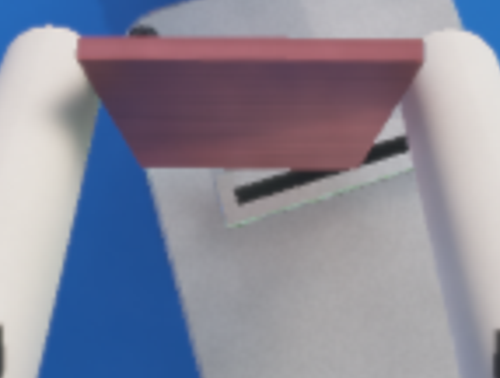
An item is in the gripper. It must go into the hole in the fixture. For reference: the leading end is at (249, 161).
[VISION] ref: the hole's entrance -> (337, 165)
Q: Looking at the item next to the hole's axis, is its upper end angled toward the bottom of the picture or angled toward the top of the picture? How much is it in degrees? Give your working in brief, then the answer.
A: Leading end at (249, 161)
50 mm back along its center line: (249, 111)
If it were straight, that would be at (219, 122)
The difference has a component of 11.3 px toward the top of the picture
At about 8.19 px/mm, that's 11.3 / 8.19 = 1.4 mm
Its upper end leans asin(1.4 / 50) = 2° that way, so its leading end points toward the bottom of the picture
Answer: Up, 2°
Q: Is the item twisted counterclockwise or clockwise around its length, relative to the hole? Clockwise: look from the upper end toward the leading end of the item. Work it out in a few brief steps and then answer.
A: Across its leading end, its midline runs from (142, 160) to (356, 162)
Matched to the hole, that would run from (145, 193) to (351, 130)
So it's rolled about 17° clockwise
Answer: Clockwise
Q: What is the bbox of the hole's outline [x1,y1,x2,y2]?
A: [232, 124, 441, 206]
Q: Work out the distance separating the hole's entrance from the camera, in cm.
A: 22.7 cm
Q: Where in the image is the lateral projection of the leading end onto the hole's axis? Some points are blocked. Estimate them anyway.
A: (336, 160)
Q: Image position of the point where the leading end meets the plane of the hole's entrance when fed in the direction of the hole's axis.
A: (252, 165)
